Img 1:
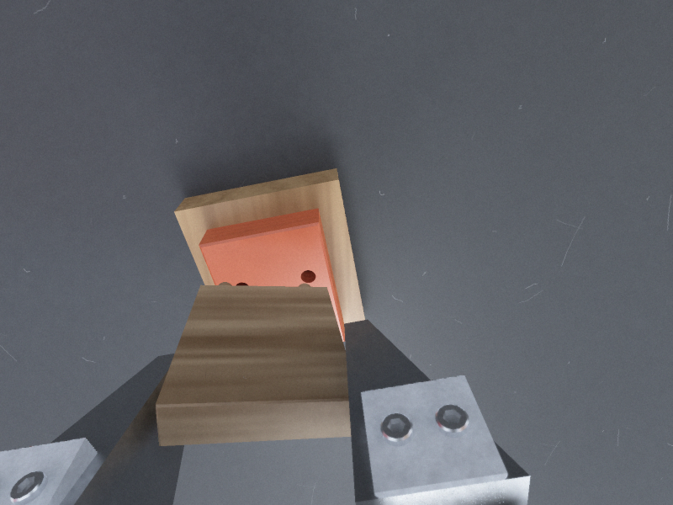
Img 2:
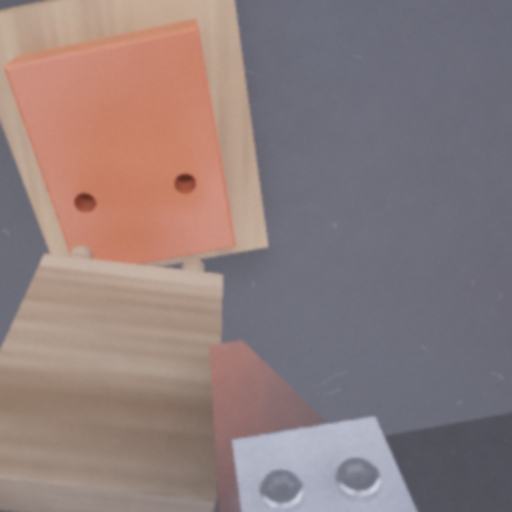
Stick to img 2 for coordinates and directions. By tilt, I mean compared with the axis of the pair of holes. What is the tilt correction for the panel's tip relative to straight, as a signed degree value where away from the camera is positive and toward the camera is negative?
+8°
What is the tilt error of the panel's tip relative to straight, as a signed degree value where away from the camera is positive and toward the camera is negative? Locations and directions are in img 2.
-8°
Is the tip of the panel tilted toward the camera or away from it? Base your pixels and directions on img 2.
toward
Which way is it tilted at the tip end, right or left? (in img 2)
right
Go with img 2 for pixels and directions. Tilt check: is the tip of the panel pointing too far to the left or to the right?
right
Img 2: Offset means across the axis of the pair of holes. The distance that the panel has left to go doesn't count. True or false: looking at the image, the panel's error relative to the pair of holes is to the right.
True
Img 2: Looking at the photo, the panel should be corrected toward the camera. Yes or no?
Yes
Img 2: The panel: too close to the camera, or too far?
Too far
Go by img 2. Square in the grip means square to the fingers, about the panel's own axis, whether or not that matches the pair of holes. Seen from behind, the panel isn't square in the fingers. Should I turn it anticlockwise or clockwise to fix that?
anticlockwise
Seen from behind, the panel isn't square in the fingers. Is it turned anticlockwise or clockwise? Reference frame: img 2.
clockwise
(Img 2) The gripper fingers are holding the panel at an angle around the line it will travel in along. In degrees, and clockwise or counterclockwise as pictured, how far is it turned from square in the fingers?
16 degrees, clockwise
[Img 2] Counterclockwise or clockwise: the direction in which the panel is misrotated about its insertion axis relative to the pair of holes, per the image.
clockwise
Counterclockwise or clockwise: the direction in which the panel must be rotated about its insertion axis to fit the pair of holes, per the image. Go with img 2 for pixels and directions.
counterclockwise
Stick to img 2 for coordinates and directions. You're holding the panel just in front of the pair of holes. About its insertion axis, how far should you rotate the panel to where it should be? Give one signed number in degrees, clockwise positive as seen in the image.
-17°
